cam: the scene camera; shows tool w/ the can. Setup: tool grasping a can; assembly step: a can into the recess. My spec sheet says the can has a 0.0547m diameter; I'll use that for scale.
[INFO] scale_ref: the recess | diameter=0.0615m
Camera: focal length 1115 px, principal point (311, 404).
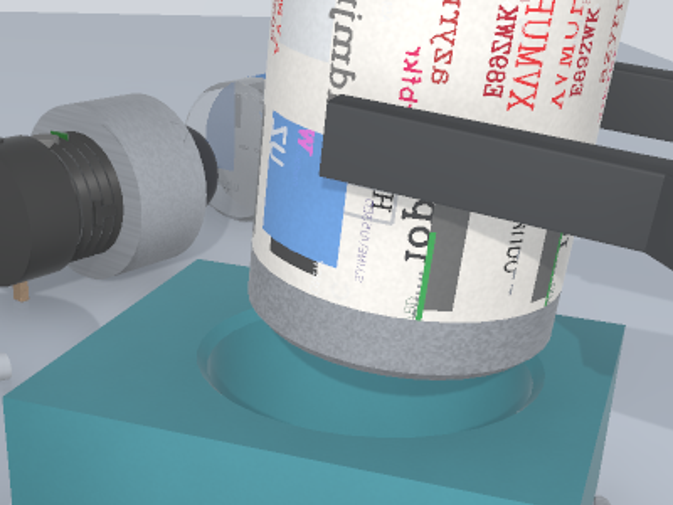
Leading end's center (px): (397, 313)
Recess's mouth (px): (370, 356)
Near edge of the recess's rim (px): (362, 430)
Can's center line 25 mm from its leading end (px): (419, 179)
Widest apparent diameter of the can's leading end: 281 px
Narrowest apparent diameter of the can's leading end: 114 px
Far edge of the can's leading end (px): (400, 262)
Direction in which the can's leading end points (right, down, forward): [-0.11, 0.87, 0.48]
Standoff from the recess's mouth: 0.0110 m
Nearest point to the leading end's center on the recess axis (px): (373, 302)
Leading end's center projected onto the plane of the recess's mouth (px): (393, 369)
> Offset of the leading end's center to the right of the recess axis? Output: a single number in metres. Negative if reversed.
+0.0045
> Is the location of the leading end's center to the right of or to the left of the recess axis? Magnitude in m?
0.0045 m right
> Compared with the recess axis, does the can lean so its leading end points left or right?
Left
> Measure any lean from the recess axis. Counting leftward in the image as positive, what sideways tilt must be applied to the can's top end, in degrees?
4°
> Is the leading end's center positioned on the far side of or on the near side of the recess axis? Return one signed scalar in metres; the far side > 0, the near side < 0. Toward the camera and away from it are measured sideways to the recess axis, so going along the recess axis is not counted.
-0.0049
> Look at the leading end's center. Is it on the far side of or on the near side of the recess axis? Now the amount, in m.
0.0049 m to the near side
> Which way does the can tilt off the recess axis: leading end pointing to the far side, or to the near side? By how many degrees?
3° to the far side
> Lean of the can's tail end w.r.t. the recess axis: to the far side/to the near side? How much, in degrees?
3° to the near side
